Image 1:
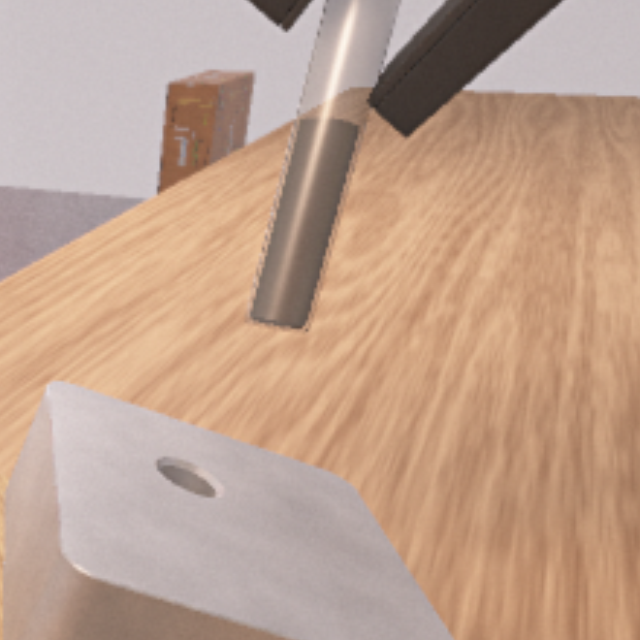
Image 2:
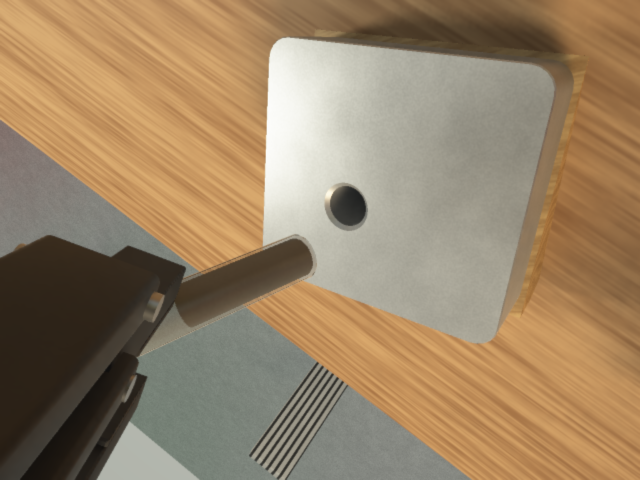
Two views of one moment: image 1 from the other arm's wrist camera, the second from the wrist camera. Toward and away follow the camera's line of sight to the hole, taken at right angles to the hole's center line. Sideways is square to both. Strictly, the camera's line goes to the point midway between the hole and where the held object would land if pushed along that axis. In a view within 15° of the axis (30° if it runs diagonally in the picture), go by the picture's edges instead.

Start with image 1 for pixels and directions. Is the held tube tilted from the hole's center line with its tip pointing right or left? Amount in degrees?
right, 13.6 deg

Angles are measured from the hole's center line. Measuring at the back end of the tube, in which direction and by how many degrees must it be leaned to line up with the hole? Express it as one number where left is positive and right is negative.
-13.6°

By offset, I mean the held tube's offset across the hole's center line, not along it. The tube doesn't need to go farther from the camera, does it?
Yes, it does.

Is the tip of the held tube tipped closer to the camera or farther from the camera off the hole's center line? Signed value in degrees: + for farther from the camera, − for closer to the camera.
-14.4
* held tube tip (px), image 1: (275, 328)
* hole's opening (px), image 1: (190, 477)
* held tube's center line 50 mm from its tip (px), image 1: (343, 72)
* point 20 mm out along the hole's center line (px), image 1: (227, 405)
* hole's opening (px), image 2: (345, 207)
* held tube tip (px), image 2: (303, 254)
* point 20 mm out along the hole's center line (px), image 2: (317, 221)
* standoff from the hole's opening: 42.0 mm
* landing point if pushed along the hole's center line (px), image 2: (367, 218)
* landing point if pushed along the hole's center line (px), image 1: (189, 492)
